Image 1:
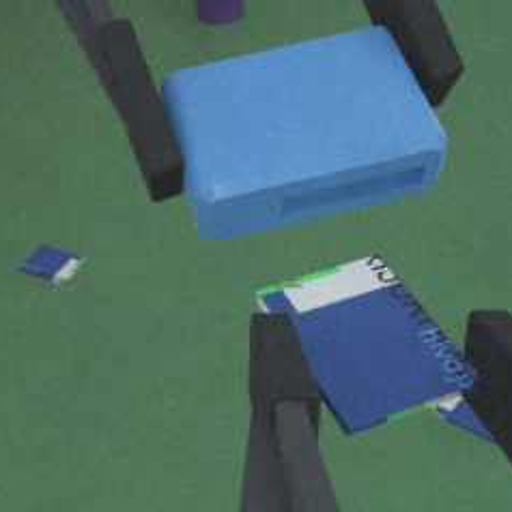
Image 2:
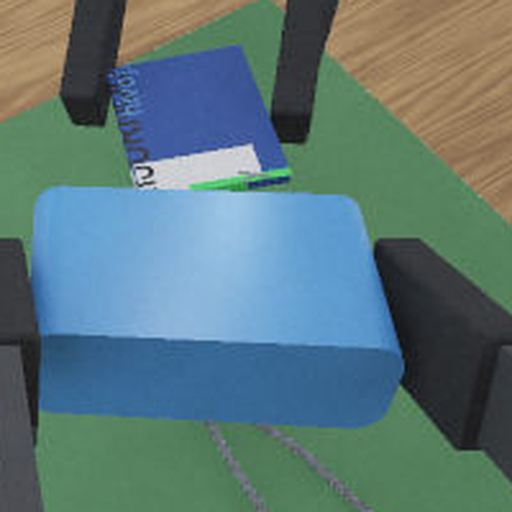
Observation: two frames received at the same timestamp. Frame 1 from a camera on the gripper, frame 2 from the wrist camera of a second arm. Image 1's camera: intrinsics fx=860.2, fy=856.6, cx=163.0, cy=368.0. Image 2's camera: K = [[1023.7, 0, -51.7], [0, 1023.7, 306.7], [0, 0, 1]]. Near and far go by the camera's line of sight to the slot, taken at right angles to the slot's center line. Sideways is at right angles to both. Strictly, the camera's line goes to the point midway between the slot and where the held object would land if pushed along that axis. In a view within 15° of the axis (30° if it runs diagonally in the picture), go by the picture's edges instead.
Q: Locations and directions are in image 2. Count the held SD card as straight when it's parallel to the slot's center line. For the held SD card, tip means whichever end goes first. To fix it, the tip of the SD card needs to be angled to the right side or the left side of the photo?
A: It needs to be angled to the left side.
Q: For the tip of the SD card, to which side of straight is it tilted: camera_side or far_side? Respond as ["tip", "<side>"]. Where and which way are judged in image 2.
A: ["tip", "far_side"]
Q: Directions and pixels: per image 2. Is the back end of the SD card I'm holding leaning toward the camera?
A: Yes.
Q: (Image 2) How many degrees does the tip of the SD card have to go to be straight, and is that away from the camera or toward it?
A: 10°, toward the camera
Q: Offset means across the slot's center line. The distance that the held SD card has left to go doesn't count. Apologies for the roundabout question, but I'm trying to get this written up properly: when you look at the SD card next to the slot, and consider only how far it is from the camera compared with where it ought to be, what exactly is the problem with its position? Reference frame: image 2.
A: It's too far from the camera
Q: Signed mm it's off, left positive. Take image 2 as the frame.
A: -10 mm
